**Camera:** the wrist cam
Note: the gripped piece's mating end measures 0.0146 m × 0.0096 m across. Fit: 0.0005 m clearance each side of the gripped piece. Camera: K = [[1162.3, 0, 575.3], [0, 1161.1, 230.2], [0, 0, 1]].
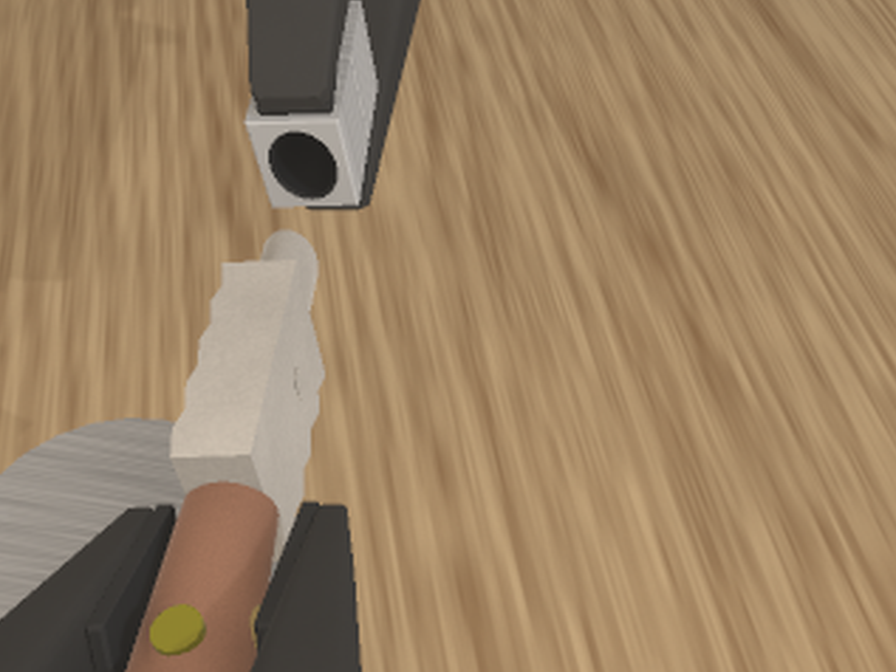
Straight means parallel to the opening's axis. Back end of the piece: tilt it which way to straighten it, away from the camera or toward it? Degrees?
Away from the camera, 6°
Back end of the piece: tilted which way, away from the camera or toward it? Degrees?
Toward the camera, 6°
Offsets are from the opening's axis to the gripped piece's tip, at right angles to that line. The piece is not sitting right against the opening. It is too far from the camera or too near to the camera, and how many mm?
Too far from the camera, by 14 mm.
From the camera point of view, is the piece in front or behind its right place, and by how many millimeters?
Behind, 14 mm
